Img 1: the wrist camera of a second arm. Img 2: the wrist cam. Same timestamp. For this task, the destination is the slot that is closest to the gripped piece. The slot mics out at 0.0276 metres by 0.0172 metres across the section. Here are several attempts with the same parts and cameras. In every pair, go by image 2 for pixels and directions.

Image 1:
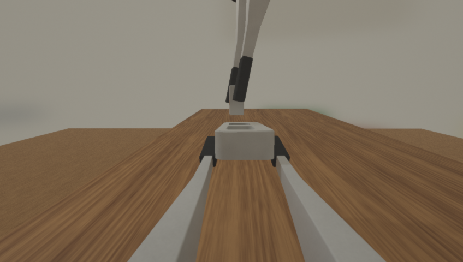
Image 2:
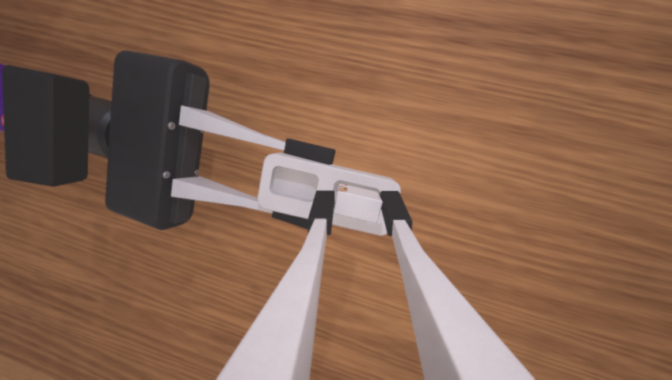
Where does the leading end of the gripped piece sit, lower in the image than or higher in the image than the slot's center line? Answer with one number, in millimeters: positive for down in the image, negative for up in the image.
-2.2
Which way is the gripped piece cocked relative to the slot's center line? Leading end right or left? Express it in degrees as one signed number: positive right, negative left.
0
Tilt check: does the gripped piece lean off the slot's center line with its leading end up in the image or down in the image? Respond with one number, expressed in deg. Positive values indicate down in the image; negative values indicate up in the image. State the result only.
0
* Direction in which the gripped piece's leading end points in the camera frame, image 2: [0.05, -0.18, 0.98]

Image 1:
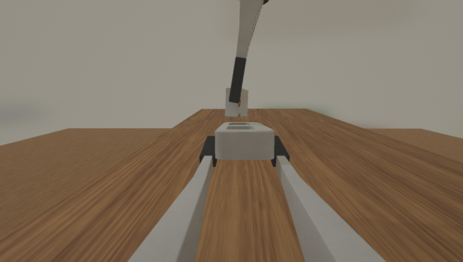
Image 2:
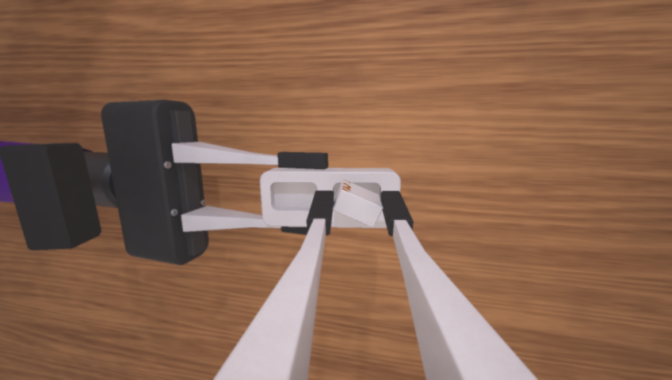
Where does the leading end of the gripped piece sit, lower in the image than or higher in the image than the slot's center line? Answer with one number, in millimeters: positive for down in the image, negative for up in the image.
-2.3
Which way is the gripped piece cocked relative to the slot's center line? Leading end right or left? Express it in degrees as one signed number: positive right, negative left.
0
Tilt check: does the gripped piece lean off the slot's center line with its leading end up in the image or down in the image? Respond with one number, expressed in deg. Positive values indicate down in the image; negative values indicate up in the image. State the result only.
-2
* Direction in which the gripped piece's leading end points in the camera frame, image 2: [0.06, -0.25, 0.97]

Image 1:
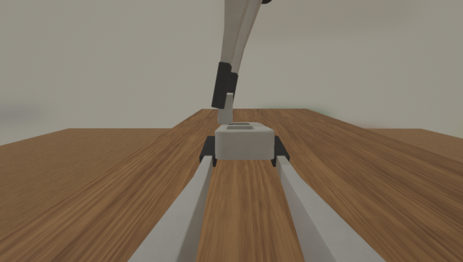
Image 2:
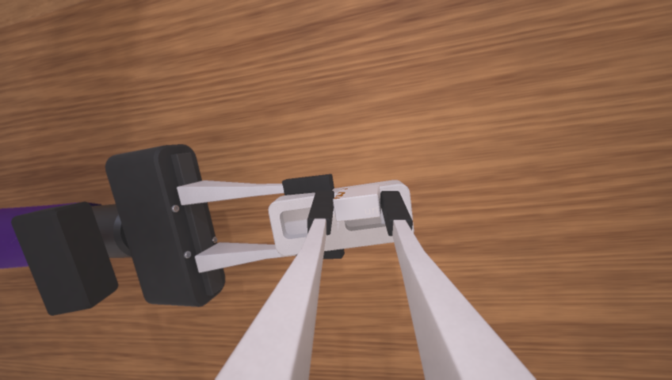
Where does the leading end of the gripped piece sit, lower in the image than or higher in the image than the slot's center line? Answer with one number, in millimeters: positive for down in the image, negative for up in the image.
-10.7
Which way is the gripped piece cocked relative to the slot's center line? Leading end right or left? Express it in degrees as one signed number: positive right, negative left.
8
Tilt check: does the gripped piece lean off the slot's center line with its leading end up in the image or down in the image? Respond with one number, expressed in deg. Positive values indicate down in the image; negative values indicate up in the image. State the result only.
-3
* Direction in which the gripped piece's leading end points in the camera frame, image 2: [0.18, -0.22, 0.96]
